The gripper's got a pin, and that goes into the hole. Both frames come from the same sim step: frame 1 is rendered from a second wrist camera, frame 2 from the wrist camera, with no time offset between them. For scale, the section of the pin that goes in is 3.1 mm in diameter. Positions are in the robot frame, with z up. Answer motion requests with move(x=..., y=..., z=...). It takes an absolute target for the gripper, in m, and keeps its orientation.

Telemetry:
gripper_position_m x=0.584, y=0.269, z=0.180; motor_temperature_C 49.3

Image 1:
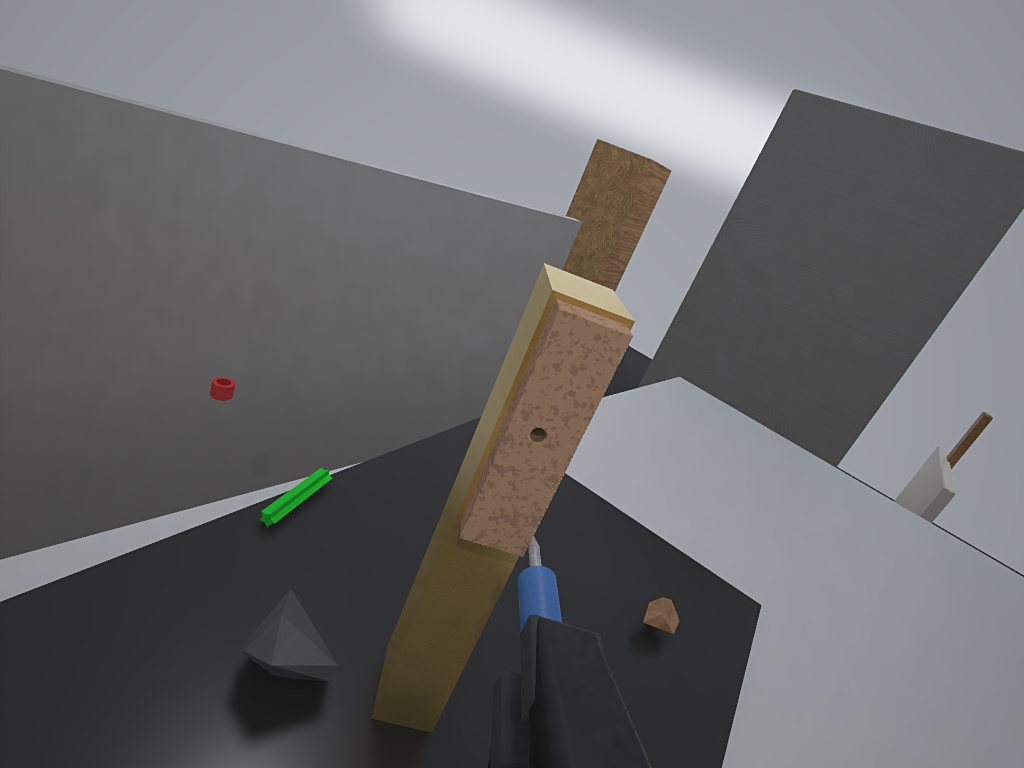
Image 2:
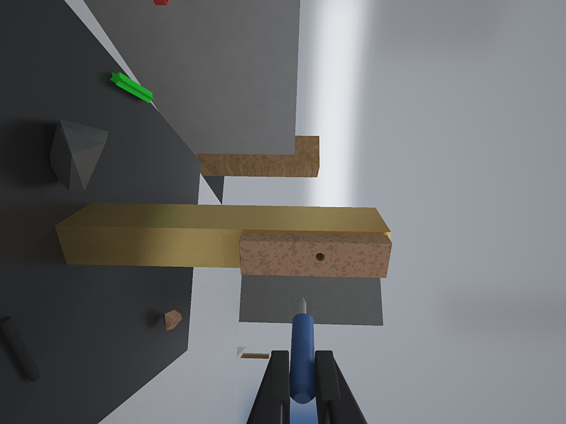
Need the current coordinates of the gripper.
x=0.584, y=0.269, z=0.180
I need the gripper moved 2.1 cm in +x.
move(x=0.605, y=0.269, z=0.180)
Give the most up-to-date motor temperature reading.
49.3 C
